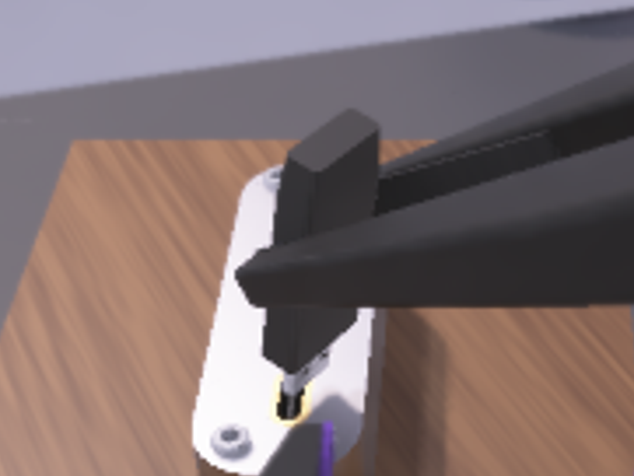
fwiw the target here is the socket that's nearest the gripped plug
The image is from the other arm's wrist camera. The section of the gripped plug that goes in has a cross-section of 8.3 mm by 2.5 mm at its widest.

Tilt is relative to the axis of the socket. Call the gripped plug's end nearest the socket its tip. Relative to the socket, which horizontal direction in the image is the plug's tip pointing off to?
Left

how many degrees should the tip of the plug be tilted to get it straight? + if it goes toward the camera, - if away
+7°

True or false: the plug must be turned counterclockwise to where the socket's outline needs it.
True

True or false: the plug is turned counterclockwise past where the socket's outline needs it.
False

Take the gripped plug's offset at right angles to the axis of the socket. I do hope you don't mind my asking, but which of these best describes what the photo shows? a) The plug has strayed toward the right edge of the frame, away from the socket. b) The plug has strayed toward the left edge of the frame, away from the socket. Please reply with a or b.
a

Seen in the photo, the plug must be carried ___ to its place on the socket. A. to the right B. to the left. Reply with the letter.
B
